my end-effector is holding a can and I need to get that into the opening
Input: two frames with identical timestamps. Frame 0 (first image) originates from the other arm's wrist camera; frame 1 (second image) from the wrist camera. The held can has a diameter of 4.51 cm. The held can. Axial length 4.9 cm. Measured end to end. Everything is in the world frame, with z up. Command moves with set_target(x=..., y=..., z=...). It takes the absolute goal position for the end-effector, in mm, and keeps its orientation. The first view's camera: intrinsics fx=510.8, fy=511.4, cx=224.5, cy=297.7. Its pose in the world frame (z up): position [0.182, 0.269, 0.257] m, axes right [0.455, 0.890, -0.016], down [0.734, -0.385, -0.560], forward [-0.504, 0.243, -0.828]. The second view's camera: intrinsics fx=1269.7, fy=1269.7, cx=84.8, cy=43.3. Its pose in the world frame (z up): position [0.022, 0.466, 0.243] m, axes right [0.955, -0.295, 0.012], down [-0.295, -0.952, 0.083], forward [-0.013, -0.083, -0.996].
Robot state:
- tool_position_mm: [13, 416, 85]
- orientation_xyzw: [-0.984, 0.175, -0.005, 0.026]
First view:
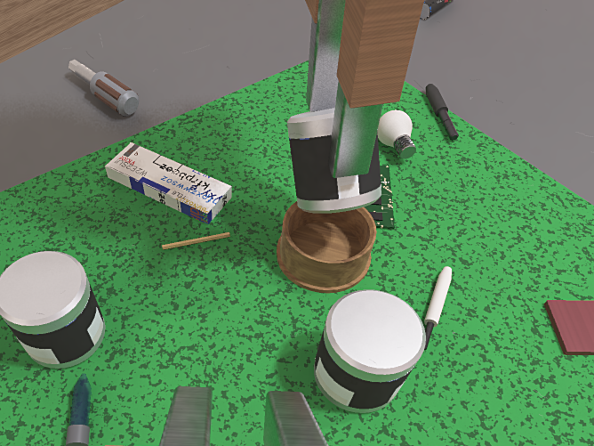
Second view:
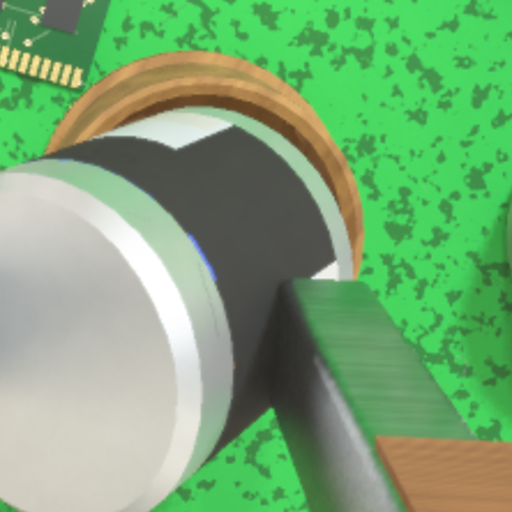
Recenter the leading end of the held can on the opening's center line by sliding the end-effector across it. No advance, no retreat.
set_target(x=12, y=414, z=85)
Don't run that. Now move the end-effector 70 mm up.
set_target(x=13, y=416, z=155)
